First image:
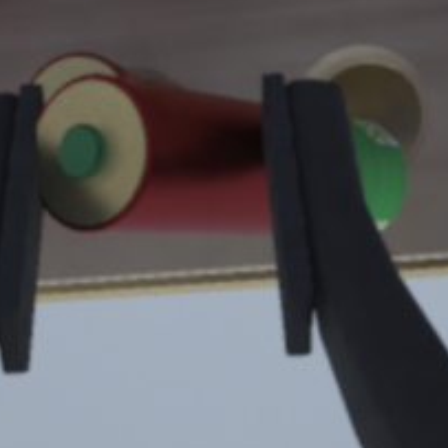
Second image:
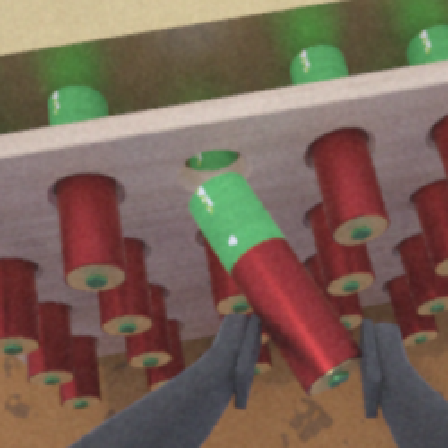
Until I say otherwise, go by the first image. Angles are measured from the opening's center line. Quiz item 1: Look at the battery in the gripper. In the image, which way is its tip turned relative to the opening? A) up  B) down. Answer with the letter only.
A

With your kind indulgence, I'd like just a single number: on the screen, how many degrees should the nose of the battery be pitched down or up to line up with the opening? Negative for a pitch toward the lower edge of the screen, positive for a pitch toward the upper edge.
-2°

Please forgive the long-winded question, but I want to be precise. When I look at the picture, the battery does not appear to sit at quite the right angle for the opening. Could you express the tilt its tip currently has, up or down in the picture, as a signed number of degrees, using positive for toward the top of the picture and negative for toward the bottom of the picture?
+2°

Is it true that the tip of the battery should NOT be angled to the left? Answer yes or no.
no

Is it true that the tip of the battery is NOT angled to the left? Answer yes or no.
yes

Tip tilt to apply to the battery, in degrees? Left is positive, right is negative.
+20°

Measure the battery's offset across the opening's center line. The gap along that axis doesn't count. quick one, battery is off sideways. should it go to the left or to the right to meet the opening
to the left

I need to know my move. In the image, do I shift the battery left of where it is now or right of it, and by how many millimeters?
Left of it, 1.1 mm

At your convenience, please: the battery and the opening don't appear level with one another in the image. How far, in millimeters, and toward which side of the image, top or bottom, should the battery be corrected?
Toward the top, 9.8 mm
